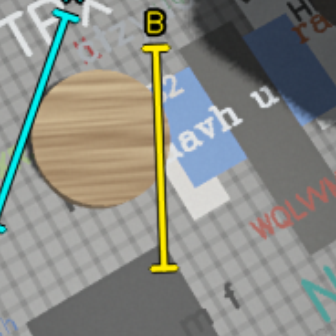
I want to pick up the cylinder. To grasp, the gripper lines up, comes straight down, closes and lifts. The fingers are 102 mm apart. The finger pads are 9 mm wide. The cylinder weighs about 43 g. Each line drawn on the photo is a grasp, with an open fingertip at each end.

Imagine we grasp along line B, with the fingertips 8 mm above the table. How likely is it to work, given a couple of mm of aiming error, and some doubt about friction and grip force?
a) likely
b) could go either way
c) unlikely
c
